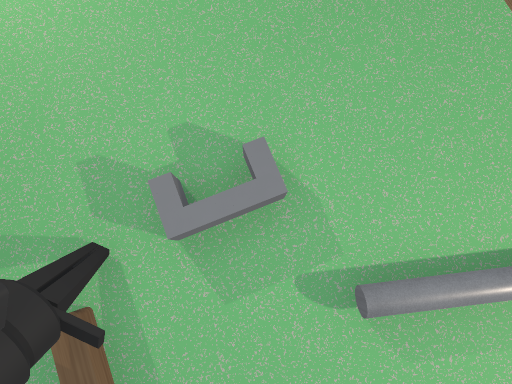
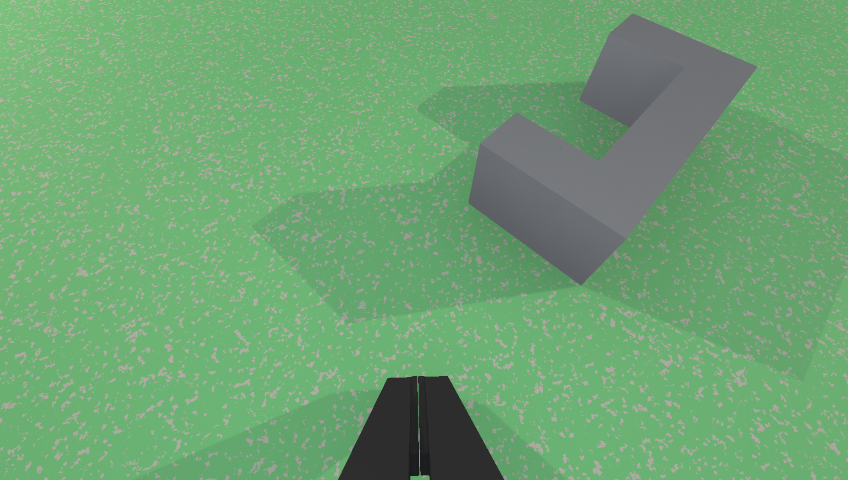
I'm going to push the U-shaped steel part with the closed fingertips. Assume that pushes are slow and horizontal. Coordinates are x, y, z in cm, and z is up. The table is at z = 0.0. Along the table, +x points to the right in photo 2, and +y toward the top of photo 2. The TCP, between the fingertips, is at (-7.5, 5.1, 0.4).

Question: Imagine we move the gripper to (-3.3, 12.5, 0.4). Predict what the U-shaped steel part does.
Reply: It slides, and turns clockwise by about 10° (seen from above).

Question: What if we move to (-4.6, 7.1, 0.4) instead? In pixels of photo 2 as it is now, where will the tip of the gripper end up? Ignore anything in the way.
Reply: (506, 318)

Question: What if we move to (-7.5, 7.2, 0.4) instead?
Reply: (418, 317)
